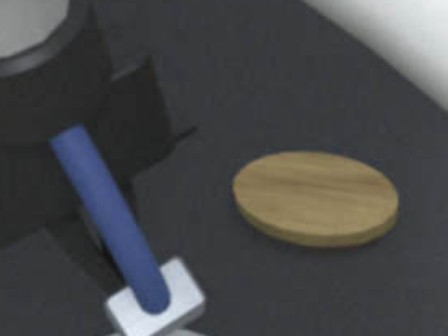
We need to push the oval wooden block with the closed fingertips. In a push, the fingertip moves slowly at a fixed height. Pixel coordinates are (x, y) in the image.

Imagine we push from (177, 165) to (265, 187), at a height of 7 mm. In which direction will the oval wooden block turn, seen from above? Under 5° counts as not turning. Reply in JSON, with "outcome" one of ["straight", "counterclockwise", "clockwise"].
{"outcome": "straight"}
